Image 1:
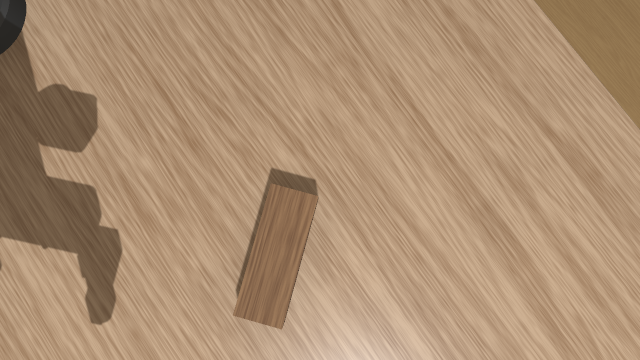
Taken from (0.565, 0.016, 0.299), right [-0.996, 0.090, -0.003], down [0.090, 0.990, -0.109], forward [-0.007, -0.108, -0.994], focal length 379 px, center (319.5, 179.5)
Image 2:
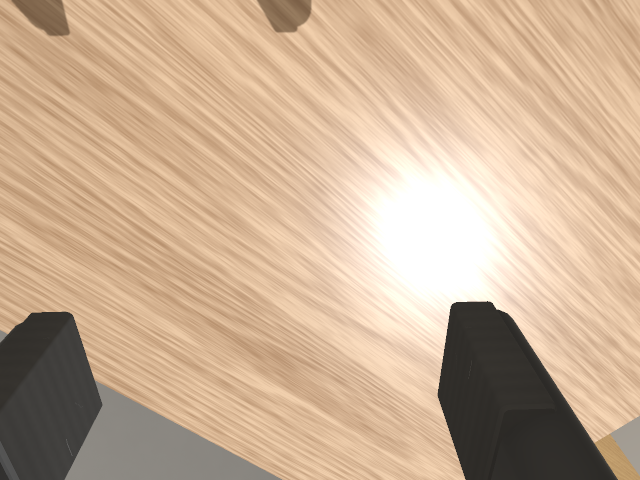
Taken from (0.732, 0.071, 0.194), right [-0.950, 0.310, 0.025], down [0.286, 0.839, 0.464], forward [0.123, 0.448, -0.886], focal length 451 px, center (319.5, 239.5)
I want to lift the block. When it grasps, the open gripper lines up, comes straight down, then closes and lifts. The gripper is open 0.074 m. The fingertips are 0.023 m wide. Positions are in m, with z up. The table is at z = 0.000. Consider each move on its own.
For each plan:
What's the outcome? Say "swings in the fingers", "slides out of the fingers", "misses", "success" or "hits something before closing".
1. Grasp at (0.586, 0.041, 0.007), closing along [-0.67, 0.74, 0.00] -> hits something before closing
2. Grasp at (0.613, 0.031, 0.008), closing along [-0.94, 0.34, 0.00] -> success
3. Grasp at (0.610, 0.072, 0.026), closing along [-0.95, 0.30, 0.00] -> misses
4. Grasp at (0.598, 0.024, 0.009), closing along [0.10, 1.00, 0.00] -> hits something before closing
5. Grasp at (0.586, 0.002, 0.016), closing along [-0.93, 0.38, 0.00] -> success
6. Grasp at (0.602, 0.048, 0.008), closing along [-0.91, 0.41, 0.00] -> success
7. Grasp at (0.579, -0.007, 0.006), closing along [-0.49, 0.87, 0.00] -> slides out of the fingers
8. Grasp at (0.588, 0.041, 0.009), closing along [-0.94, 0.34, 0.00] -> success
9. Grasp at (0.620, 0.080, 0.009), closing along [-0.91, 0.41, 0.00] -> success
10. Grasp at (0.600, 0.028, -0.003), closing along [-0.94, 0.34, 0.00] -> hits something before closing
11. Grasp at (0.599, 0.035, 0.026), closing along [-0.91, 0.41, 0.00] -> misses
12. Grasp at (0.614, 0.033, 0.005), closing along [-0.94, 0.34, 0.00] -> success
